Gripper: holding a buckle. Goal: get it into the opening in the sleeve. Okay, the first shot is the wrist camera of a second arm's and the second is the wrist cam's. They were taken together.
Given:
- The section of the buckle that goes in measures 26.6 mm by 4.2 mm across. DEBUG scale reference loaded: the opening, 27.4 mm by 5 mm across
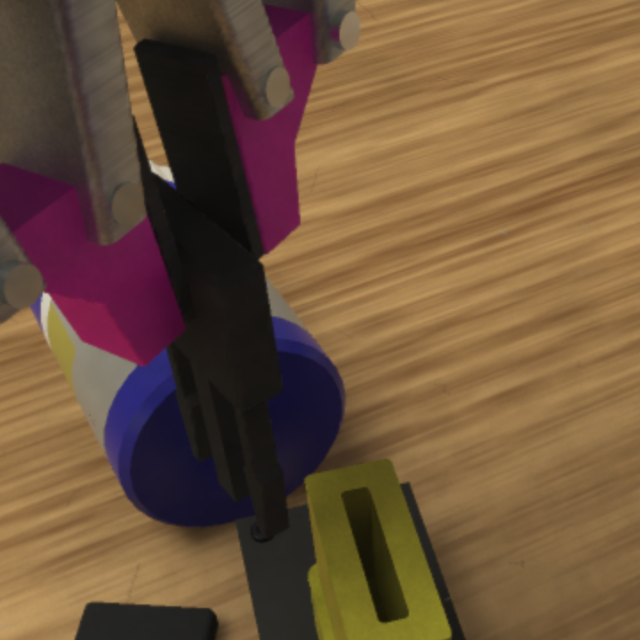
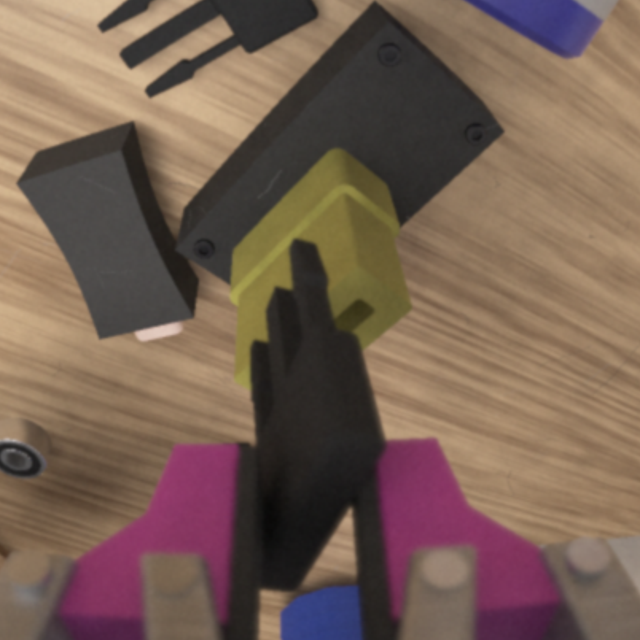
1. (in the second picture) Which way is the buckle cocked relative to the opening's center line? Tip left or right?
left
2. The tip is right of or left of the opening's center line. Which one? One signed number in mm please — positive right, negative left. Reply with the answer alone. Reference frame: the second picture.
-6.5
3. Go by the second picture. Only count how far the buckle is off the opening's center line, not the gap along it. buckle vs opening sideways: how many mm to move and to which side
6.5 mm, right
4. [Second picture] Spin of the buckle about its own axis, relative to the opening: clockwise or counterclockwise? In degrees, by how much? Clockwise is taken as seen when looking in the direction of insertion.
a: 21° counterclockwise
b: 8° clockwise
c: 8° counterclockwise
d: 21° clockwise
a
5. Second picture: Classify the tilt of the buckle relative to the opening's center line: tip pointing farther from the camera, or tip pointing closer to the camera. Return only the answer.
farther
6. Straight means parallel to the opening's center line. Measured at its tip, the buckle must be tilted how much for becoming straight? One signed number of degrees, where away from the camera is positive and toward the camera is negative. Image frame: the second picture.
-3°
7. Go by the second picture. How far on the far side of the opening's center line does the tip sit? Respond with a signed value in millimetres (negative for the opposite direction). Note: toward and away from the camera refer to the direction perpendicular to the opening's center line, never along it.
-20.3
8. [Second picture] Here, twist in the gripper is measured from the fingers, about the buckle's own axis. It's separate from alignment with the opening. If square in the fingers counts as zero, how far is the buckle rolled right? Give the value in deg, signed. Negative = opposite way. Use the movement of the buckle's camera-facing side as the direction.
21
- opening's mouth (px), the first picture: (373, 551)
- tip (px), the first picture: (239, 488)
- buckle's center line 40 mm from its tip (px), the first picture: (192, 274)
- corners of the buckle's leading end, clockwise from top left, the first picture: (192, 453), (214, 442), (290, 526), (267, 539)
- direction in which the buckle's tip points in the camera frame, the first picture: [0.04, 0.70, 0.71]
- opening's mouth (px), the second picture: (320, 345)
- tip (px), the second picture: (281, 299)
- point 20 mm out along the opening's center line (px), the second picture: (326, 418)
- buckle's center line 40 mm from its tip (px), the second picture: (305, 477)
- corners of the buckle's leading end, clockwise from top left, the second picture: (293, 237), (317, 243), (271, 355), (249, 350)
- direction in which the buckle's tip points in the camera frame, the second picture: [-0.09, -0.56, 0.82]
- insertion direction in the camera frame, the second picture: [-0.03, -0.61, 0.79]
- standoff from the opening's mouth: 10.6 mm
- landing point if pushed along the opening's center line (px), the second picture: (280, 264)
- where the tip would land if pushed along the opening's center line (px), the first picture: (248, 529)
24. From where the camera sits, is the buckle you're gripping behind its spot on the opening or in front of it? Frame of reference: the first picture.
Behind
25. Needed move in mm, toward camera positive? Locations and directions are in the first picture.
8.4 mm
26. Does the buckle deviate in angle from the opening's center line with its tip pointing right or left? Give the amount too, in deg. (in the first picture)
0°
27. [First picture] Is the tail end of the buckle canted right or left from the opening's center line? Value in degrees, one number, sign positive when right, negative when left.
0
